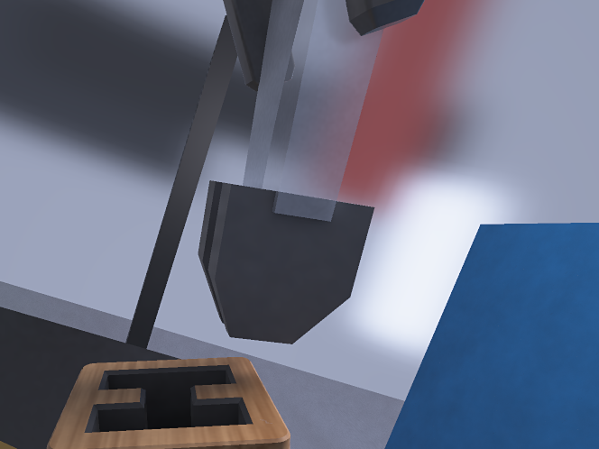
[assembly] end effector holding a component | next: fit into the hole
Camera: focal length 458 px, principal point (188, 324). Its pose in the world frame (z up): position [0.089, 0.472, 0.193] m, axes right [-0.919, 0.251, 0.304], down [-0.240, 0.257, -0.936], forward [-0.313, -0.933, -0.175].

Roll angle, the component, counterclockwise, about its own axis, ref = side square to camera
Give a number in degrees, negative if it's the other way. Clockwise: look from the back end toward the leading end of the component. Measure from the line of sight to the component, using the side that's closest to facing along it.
17

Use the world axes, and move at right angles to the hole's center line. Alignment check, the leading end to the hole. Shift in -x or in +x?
+x

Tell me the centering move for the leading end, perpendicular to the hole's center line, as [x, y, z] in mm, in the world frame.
[17.1, 6.8, -6.2]

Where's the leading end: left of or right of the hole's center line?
right

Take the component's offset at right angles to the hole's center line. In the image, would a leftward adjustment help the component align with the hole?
Yes

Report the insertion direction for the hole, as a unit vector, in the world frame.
[-0.34, 0.00, -0.94]

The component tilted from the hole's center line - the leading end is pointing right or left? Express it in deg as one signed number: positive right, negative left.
-10

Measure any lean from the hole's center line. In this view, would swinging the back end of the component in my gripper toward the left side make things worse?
No

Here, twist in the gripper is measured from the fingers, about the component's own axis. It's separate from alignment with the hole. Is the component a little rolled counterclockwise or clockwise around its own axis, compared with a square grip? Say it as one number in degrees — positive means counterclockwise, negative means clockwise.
-9

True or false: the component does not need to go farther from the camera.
True

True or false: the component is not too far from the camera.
False

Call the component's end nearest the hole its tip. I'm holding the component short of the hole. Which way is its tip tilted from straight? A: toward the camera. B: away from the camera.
B

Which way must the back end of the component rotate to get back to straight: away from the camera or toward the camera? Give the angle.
Away from the camera, 2°

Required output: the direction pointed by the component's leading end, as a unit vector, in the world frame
[-0.18, -0.08, -0.98]

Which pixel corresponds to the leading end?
(253, 330)

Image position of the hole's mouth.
(168, 393)

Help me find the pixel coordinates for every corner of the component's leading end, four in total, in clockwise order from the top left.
(219, 317), (274, 323), (292, 344), (229, 337)

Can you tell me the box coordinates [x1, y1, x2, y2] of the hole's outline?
[92, 366, 246, 429]

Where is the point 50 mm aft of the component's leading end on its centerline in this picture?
(317, 27)

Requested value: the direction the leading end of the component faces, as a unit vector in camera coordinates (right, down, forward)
[-0.15, 0.94, 0.30]

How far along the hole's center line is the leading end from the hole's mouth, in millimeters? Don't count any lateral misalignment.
7.5 mm

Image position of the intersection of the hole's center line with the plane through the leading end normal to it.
(166, 351)

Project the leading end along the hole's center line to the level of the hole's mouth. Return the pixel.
(253, 367)
